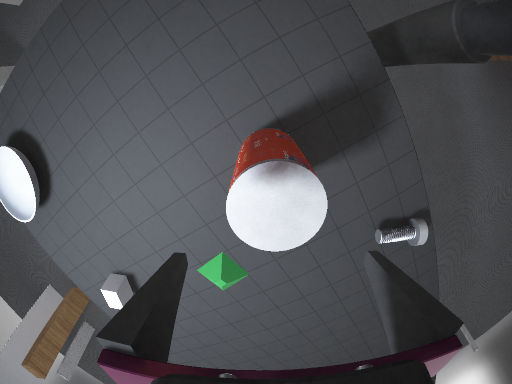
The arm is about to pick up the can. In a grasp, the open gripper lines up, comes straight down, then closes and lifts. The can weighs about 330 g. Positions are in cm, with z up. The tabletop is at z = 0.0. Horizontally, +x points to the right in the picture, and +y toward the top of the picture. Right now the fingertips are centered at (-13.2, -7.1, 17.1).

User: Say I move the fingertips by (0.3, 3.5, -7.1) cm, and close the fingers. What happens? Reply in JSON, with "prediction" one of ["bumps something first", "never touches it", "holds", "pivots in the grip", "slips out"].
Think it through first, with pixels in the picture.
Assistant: Open fingertips: (211, 150) and (339, 151)
Their height above the table: 9.9 cm
Way in: clear.
The fingers overlap it by 2.3 cm from their tips.
They meet a corner or a slope.
That's too steep for friction to hold.
Answer: {"prediction": "slips out"}
